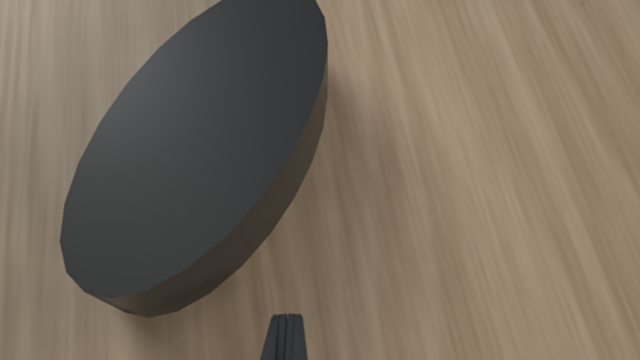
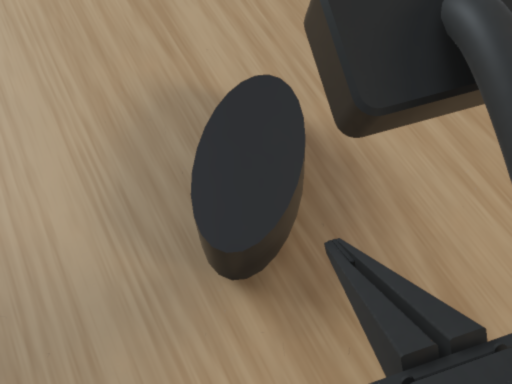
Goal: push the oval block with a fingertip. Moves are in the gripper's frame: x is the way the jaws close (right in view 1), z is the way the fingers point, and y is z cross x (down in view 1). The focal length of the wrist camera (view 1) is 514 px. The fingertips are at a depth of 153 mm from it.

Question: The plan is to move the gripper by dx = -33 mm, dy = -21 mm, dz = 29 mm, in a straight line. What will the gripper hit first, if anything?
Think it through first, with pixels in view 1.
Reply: Path of the gripper's tip: [287, 320] to [188, 209]
Height above the table: 19 mm to 19 mm
After 25 mm, a finger hits the oval block at [221, 256].
Answer: The oval block

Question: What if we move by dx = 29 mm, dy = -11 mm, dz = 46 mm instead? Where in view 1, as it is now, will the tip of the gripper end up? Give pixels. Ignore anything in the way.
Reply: [369, 202]

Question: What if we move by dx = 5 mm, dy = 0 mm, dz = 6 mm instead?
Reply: [304, 304]
